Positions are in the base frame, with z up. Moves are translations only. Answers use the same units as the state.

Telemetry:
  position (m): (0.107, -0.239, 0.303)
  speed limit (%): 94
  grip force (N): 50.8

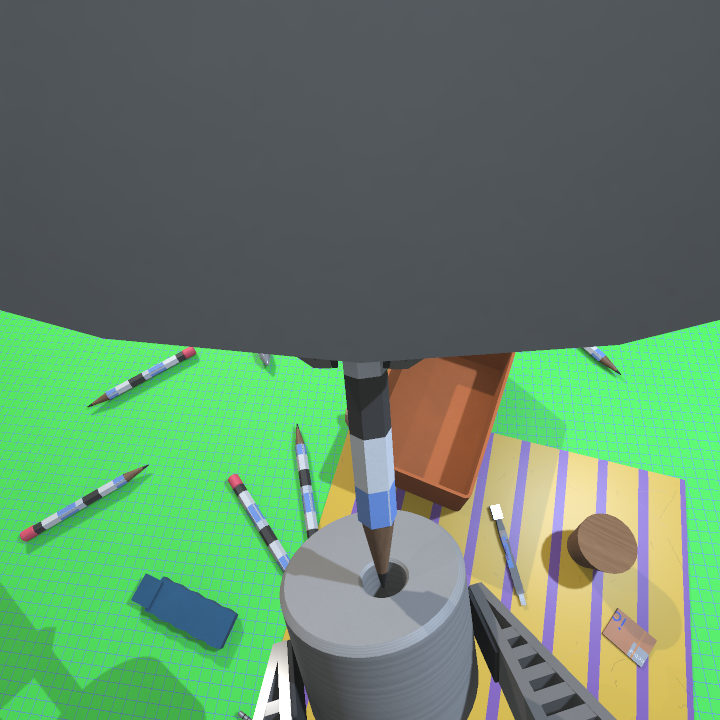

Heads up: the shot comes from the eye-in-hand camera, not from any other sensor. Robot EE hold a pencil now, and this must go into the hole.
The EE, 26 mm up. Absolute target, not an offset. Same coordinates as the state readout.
(0.107, -0.239, 0.329)
